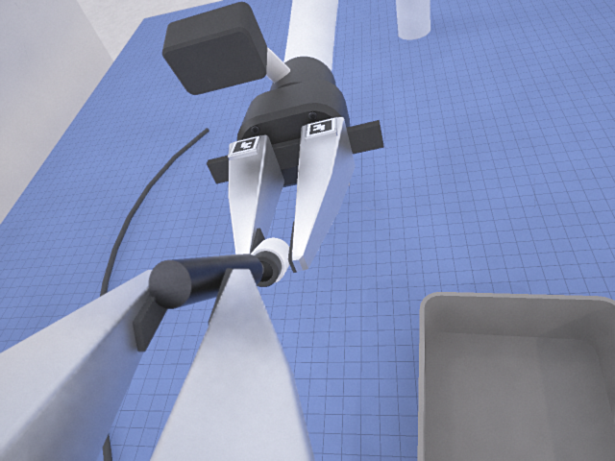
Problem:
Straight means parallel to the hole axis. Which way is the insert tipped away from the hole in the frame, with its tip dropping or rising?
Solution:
dropping
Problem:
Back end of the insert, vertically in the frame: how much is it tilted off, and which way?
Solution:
13°, up
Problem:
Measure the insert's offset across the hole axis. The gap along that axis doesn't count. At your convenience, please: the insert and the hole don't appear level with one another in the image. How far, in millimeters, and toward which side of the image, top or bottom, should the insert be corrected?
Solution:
Toward the bottom, 4.6 mm
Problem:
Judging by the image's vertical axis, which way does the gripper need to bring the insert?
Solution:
Down
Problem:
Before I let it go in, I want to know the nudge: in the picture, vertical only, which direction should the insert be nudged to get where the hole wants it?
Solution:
Down
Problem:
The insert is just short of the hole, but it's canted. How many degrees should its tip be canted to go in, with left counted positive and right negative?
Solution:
+10°
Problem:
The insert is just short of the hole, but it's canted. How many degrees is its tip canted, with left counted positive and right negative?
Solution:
-10°
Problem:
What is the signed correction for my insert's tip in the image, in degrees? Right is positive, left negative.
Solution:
-10°
